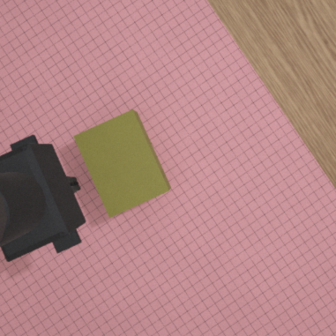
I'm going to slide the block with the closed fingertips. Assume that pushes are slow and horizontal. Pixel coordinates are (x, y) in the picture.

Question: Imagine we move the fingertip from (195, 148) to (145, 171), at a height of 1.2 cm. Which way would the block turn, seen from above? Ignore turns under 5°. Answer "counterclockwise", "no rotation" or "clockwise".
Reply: clockwise
